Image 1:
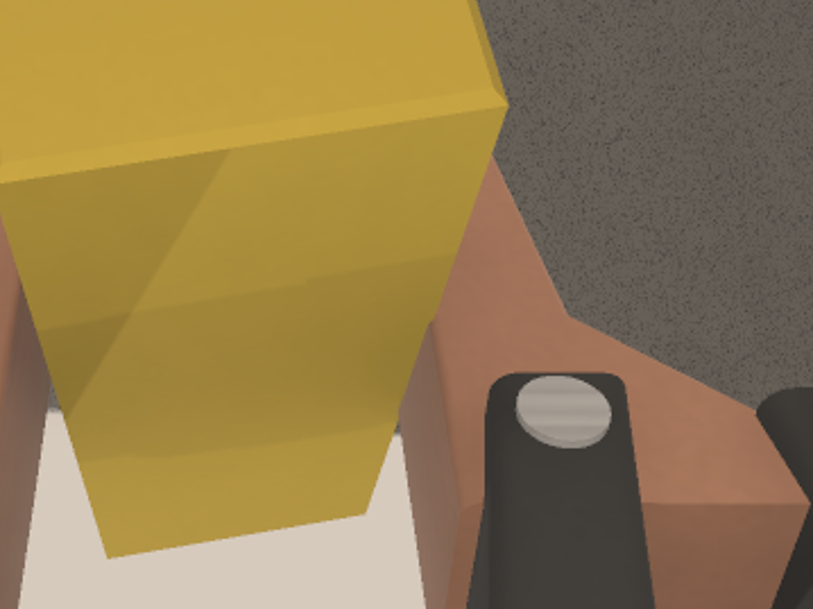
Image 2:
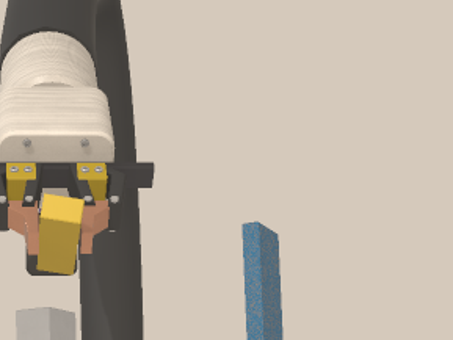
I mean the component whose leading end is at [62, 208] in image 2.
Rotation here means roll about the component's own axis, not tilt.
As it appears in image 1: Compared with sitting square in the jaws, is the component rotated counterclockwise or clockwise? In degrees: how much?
10° counterclockwise

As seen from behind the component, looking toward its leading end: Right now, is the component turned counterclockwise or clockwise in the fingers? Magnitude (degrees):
10° counterclockwise

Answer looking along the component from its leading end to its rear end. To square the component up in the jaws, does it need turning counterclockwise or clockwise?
counterclockwise

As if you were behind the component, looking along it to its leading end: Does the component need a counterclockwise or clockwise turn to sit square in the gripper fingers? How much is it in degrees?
10° clockwise
